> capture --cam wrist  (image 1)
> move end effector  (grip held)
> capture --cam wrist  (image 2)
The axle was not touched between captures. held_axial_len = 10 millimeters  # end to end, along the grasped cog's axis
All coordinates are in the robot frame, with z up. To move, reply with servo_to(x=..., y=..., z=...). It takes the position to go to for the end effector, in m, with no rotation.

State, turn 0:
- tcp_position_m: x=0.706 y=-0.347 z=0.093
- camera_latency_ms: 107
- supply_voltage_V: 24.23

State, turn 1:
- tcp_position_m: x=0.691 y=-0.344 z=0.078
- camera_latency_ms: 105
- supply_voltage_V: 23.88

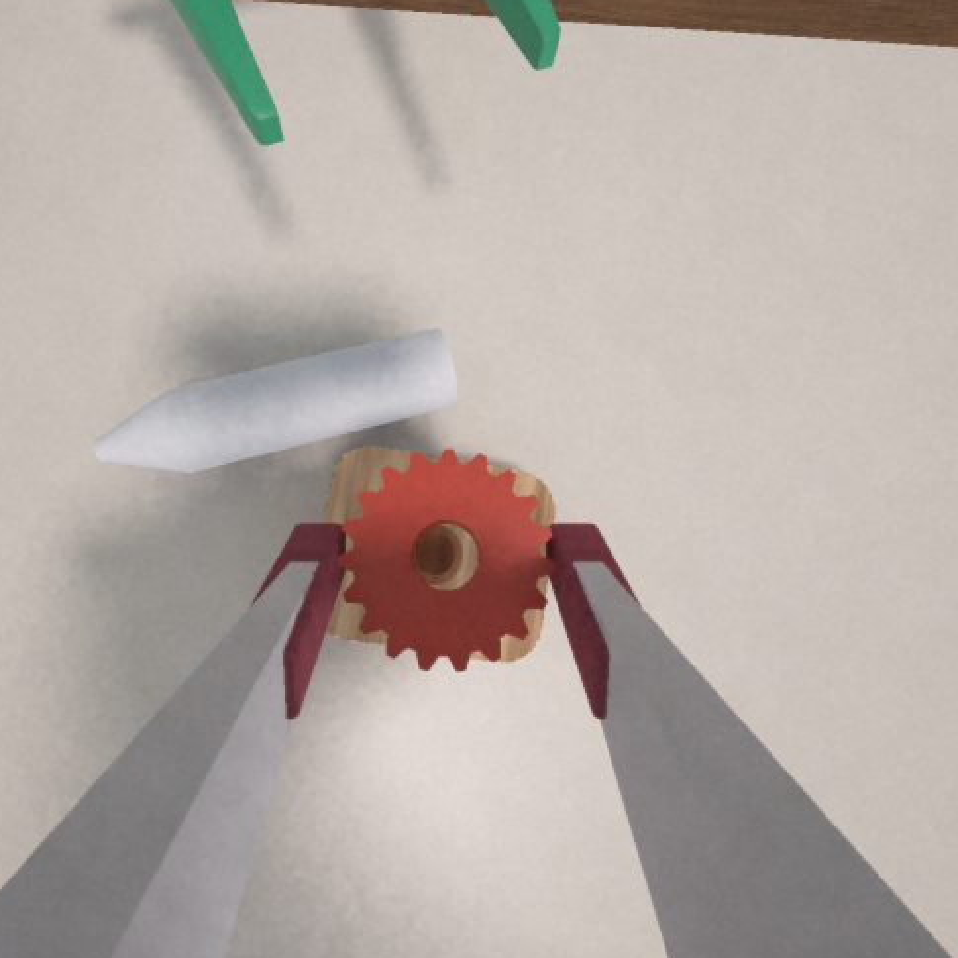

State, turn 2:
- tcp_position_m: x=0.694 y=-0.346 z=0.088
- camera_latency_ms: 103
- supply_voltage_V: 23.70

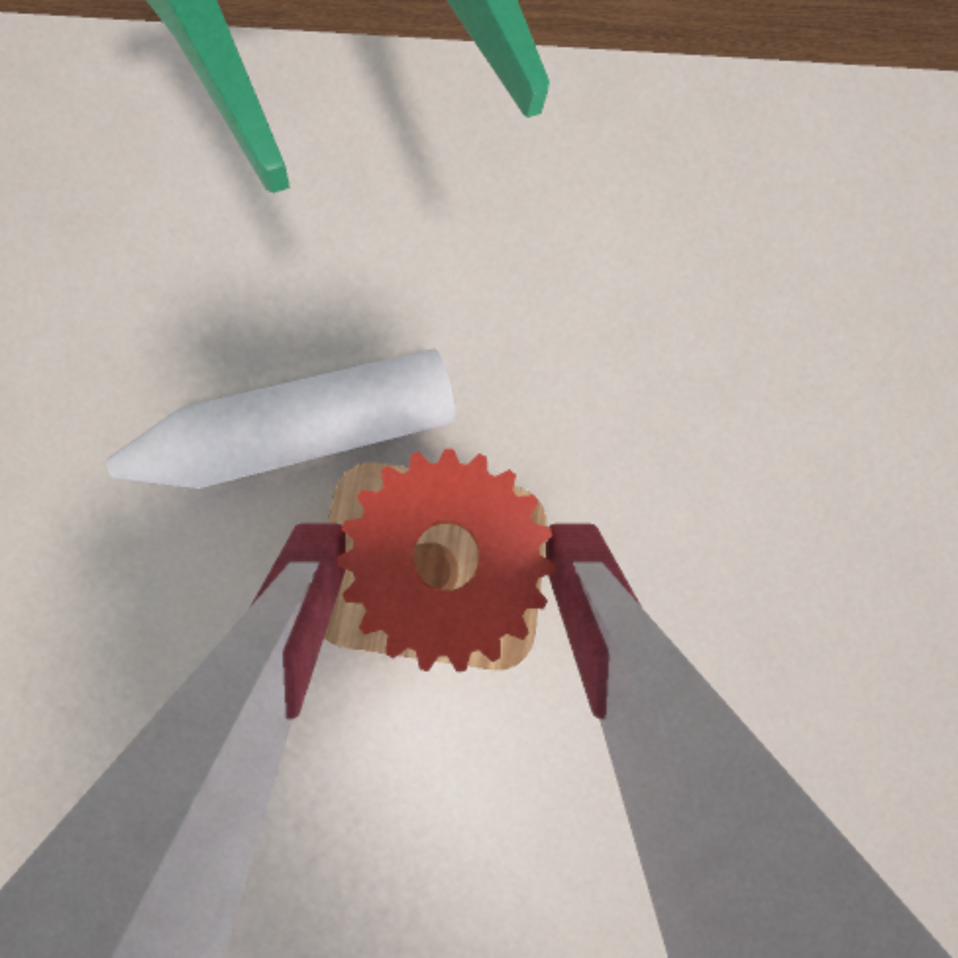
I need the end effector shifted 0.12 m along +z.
servo_to(x=0.694, y=-0.346, z=0.208)
